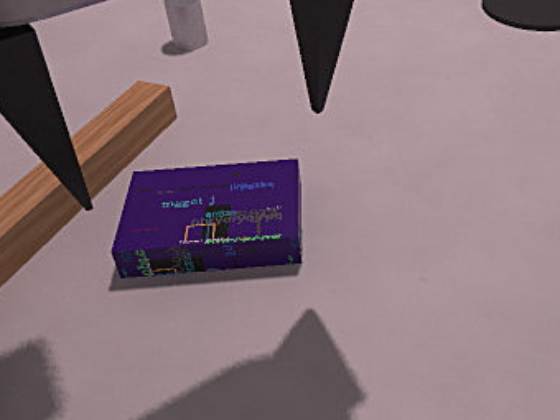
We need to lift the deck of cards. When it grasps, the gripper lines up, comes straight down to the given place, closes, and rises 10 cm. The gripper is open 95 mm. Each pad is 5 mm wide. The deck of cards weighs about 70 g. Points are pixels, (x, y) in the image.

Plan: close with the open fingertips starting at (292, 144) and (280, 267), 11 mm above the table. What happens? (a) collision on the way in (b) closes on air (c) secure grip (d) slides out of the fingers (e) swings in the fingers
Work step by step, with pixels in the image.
Way in: clear.
The fingers overlap it by 6 mm from their tips.
Width at the pads: 60 mm
Once gripped, the pads press on it head-on.
Weight: about 70 g
Center of mass: (213, 215), 36 mm horizontally from the middle of where it's gripped
The pads can hold that.
Answer: c
